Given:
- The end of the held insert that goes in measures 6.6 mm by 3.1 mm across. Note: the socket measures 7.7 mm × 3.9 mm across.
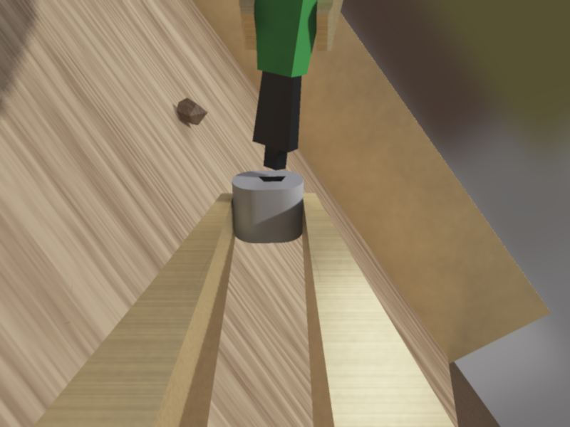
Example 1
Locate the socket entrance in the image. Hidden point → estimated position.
[272, 178]
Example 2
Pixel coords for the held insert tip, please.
[272, 167]
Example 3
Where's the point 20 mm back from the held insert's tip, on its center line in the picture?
[279, 94]
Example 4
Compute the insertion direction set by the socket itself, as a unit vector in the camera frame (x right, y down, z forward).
[0.00, 0.90, 0.44]
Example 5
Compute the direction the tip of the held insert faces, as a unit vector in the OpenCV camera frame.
[-0.10, 0.90, 0.43]
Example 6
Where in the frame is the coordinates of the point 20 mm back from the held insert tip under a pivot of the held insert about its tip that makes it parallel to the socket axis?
[272, 94]
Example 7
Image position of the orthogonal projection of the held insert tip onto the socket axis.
[272, 170]
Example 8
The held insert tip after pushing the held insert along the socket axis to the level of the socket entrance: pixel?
[272, 175]
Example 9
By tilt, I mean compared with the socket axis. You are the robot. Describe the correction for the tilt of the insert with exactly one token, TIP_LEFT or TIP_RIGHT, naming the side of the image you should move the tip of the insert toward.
TIP_RIGHT
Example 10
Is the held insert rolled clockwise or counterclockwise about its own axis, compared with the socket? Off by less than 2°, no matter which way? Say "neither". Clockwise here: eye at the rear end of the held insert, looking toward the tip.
clockwise
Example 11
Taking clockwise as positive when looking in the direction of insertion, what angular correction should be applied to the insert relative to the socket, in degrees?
-37°
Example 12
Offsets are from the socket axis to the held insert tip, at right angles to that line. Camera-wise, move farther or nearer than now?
Nearer
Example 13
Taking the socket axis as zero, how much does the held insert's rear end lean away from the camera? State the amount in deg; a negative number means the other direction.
0
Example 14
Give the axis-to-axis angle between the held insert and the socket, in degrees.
6
